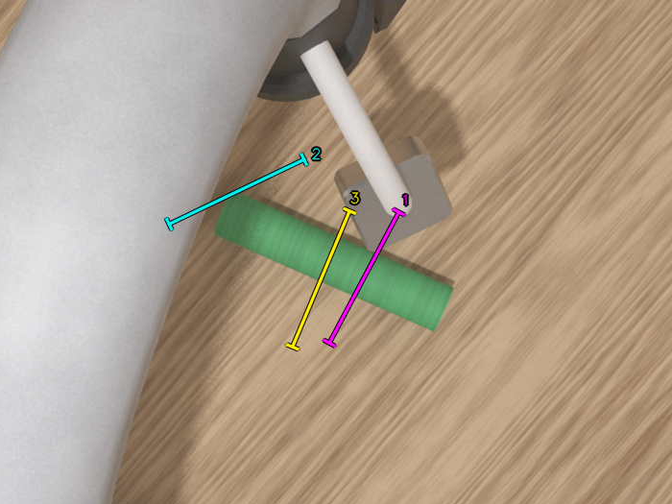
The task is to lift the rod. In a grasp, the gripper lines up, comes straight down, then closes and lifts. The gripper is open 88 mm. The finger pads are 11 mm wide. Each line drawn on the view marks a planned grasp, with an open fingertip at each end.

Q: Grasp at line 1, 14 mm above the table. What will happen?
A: It's held firmly, and lifts cleanly.
